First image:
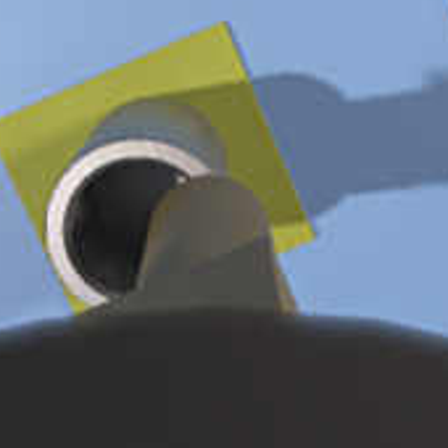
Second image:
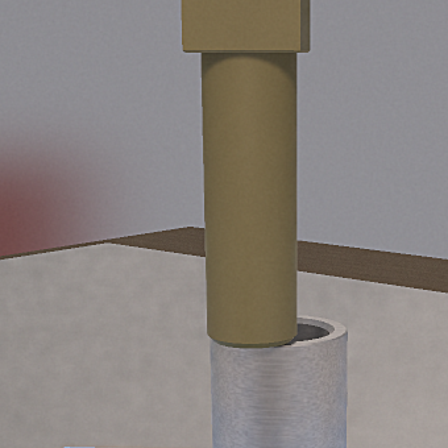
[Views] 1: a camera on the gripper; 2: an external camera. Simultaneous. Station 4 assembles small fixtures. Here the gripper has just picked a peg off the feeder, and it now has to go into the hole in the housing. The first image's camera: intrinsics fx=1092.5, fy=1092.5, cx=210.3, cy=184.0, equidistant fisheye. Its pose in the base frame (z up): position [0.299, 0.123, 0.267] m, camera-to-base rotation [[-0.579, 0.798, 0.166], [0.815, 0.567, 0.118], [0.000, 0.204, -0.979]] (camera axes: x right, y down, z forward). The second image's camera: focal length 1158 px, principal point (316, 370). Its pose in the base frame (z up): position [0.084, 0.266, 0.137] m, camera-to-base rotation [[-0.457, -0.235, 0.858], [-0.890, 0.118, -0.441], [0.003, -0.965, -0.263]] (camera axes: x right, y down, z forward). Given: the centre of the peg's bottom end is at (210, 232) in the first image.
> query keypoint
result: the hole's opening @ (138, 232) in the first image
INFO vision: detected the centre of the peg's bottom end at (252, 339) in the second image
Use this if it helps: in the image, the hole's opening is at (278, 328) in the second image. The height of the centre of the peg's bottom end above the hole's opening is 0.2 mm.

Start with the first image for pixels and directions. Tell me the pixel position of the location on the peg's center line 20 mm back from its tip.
(210, 261)

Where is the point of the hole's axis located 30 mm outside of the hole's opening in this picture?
(126, 278)

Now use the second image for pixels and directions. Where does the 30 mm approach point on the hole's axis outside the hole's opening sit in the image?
(278, 213)

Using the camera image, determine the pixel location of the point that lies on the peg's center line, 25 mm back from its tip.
(251, 239)

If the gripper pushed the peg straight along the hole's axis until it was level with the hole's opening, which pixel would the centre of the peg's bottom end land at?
(252, 339)

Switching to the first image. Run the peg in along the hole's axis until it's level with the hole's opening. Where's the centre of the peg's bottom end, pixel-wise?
(210, 232)

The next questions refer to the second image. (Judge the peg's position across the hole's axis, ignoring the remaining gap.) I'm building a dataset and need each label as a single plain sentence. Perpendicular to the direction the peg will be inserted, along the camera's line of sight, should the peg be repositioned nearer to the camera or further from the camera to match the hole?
It should be repositioned further from the camera.

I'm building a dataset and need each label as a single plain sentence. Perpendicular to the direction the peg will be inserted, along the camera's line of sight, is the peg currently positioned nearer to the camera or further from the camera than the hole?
It is positioned nearer to the camera.

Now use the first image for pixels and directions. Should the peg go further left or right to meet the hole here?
left

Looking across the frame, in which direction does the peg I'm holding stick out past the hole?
To the right.
